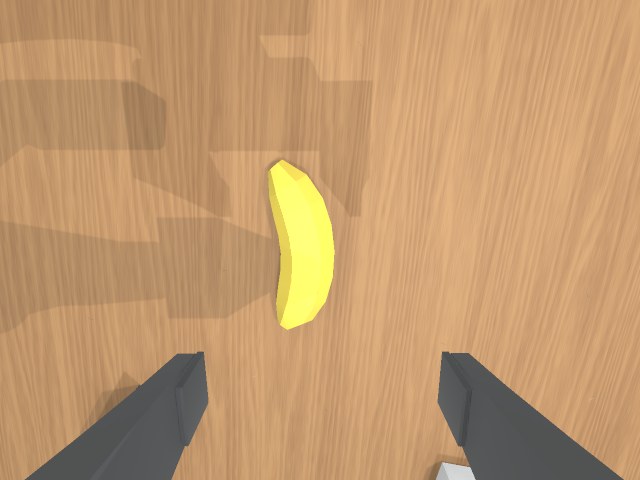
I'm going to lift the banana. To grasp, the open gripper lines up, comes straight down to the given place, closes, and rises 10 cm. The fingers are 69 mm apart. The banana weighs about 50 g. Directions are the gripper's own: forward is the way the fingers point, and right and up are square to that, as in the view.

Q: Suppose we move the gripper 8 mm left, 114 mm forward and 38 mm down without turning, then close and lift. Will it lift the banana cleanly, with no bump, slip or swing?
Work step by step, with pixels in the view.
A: Open fingertips: [257, 317] and [363, 317]
Their height above the table: 6 mm
Way in: clear.
The fingers overlap it by 17 mm from their tips.
Width at the pads: 25 mm
Once gripped, the pads press on it about 15° from head-on.
Weight: about 50 g
Center of mass: [301, 252], 43 mm horizontally from the middle of where it's gripped
The pads can hold that.
Answer: Yes
